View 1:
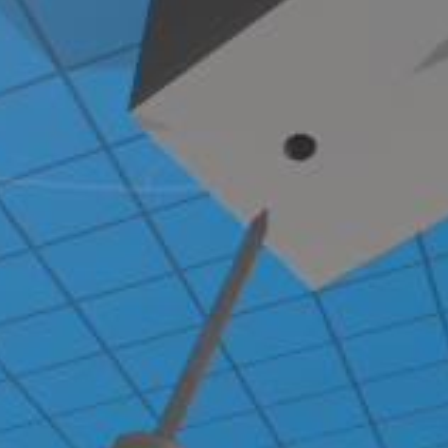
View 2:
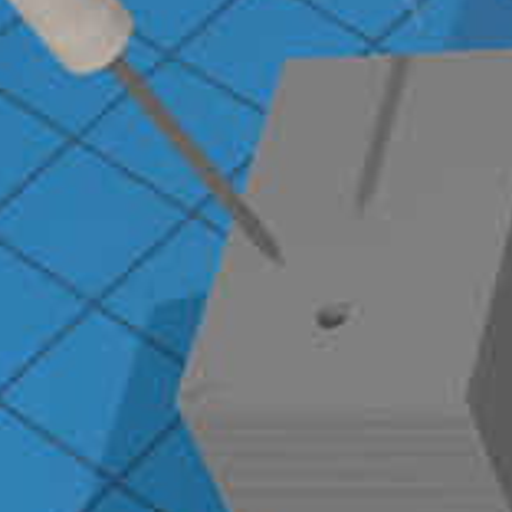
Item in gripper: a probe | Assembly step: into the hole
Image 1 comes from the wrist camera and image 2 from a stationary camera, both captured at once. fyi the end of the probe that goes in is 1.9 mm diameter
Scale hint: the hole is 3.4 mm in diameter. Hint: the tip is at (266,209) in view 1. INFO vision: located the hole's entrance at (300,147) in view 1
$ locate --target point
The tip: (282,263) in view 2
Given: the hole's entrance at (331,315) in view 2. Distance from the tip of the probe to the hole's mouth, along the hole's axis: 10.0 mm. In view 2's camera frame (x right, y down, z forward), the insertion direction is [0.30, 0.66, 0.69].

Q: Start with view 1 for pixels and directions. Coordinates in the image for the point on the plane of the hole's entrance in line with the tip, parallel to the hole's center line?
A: (274,145)

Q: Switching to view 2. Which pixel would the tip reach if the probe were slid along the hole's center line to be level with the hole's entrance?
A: (310,329)

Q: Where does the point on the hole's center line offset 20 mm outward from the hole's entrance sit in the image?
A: (274,181)

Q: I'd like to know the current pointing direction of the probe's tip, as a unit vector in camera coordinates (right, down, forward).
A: [0.48, 0.55, 0.68]

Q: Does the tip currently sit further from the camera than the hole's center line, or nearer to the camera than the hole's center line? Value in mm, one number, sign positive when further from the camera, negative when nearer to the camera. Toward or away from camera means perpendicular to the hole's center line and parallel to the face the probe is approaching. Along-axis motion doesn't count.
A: -1

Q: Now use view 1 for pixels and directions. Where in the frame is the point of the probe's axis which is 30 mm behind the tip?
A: (174,412)

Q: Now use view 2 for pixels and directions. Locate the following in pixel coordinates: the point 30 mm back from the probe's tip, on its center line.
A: (132,83)

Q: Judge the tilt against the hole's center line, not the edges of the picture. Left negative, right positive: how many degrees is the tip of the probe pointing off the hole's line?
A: 12°

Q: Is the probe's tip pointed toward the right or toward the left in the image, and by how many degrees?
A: Toward the right, 12°
